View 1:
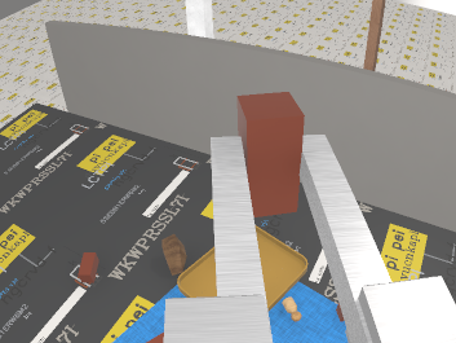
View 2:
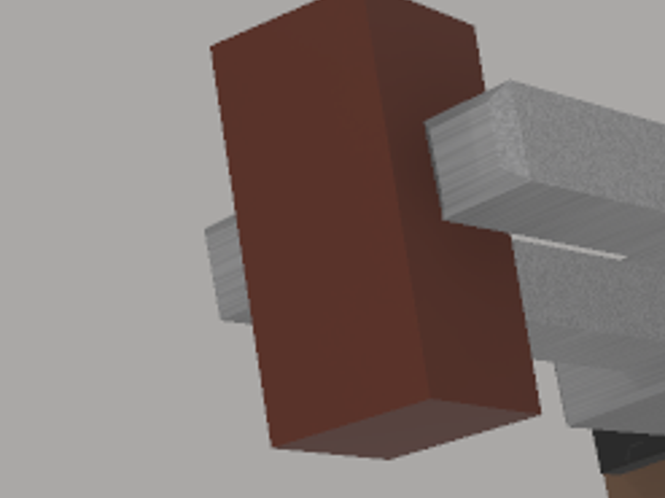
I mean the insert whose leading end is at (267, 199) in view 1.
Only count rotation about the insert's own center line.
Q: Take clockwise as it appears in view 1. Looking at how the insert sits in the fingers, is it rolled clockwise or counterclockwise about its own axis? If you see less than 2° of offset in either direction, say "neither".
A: Counterclockwise
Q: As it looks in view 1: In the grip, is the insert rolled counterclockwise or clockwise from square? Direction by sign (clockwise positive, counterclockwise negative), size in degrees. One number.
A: -5
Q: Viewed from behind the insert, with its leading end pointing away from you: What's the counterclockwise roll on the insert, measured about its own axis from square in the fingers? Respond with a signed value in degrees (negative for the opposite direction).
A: 5
